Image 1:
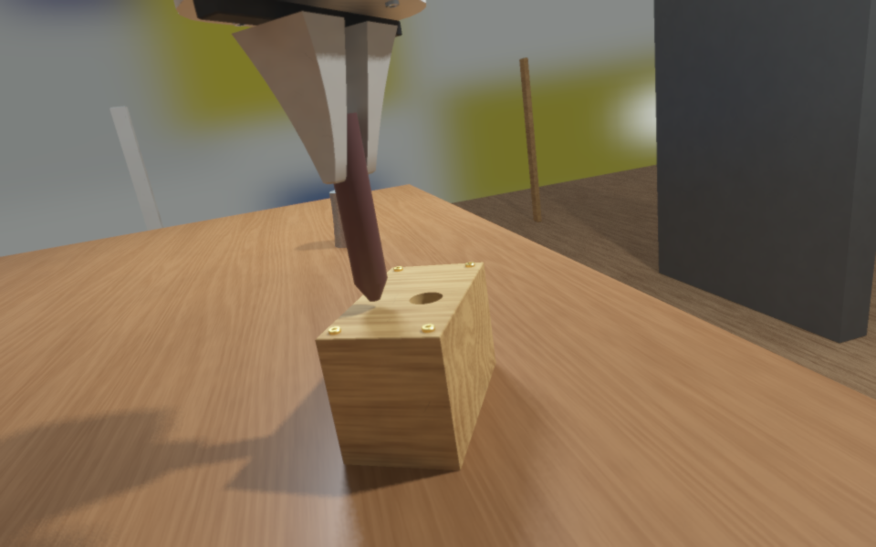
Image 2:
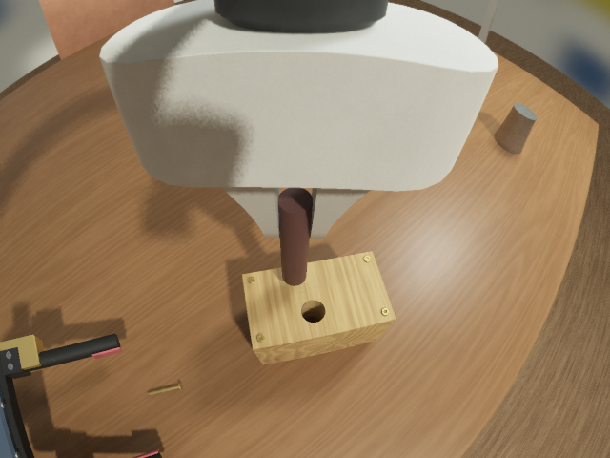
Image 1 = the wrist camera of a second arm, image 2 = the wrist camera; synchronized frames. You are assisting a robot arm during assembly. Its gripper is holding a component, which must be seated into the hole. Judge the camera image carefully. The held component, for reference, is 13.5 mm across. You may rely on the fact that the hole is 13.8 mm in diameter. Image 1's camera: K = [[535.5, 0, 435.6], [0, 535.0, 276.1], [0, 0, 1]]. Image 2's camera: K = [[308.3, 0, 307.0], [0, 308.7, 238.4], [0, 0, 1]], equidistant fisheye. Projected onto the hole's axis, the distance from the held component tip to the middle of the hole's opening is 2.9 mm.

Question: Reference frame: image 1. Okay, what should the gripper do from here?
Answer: Shift the component 20.4 mm right. Then push it straight in.
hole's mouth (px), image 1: [425, 298]
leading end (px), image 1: [374, 299]
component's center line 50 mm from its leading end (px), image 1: [350, 175]
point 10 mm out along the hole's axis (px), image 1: [422, 274]
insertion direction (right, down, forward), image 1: [0.14, 0.94, 0.30]
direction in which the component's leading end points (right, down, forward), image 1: [0.15, 0.95, 0.27]
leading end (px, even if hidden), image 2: [294, 281]
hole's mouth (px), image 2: [313, 311]
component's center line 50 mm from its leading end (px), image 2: [294, 232]
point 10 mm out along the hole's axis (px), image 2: [314, 305]
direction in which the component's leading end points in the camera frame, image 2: [-0.04, 0.55, 0.83]
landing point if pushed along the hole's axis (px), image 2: [294, 283]
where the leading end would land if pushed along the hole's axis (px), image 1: [376, 306]

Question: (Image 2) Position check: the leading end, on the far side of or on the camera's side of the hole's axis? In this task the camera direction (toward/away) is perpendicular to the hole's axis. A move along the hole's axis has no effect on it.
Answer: far side

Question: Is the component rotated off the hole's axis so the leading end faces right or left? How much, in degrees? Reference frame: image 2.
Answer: left, 1 degree

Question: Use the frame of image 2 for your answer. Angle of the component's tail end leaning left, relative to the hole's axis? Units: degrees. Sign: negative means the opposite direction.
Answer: -1
